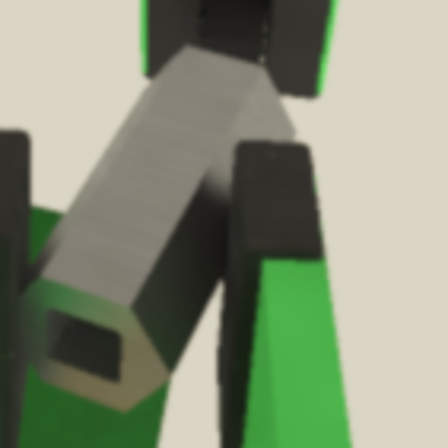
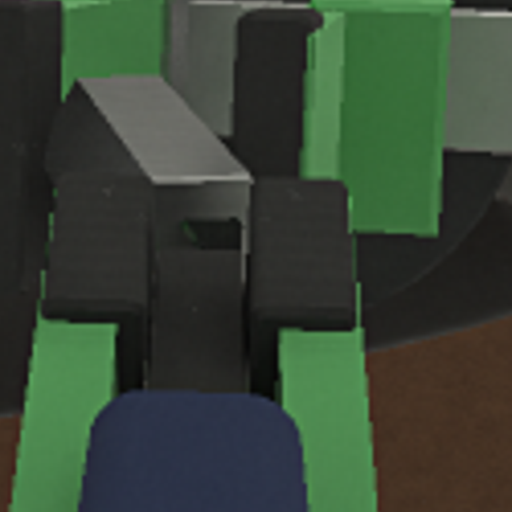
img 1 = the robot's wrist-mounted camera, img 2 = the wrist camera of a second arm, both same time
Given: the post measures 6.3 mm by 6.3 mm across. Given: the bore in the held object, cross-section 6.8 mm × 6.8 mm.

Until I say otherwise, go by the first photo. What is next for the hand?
Swing the held object's rear end 14° right, pivoting on its leading end. Then slide it straight on.
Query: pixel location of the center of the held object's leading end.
(220, 107)
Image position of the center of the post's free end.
(228, 65)
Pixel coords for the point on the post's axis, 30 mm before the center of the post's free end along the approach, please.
(191, 286)
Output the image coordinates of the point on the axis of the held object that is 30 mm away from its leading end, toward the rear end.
(95, 324)
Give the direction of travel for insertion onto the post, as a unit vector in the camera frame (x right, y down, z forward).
[0.23, -0.64, 0.73]
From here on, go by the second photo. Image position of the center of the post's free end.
(199, 290)
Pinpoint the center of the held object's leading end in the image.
(198, 261)
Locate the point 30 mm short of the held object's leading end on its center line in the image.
(122, 154)
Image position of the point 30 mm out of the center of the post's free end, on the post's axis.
(202, 176)
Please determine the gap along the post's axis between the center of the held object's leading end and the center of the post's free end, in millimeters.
7 mm
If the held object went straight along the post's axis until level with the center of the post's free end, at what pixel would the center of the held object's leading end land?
(197, 290)
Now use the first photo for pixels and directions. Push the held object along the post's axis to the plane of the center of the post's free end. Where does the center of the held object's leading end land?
(227, 65)
